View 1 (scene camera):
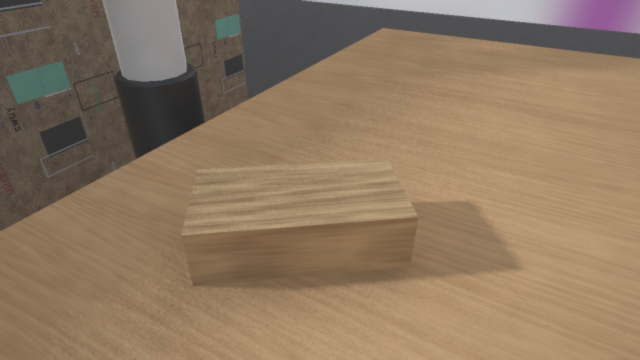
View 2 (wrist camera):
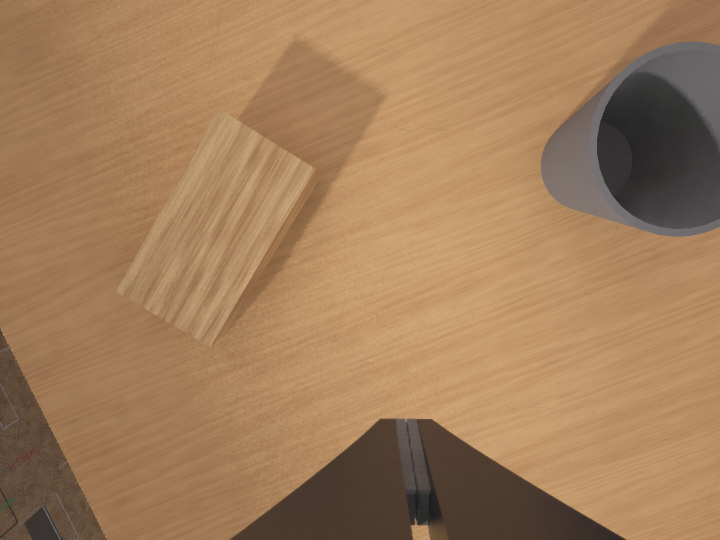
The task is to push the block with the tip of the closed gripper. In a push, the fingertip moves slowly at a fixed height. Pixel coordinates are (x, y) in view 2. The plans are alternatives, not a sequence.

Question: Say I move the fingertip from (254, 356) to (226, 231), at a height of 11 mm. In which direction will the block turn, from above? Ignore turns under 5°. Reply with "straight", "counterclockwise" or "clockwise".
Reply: clockwise

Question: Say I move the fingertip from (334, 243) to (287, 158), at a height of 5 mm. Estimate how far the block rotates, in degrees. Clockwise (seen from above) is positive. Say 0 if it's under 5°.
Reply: -33

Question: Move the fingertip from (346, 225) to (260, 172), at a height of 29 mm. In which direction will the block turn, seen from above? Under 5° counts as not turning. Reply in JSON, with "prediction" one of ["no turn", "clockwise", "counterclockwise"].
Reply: {"prediction": "counterclockwise"}

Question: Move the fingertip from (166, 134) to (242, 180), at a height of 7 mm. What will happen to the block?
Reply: It slides, and turns clockwise by about 35° (seen from above).

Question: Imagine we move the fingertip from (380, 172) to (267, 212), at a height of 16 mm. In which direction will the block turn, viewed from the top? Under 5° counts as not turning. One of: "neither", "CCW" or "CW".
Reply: CCW
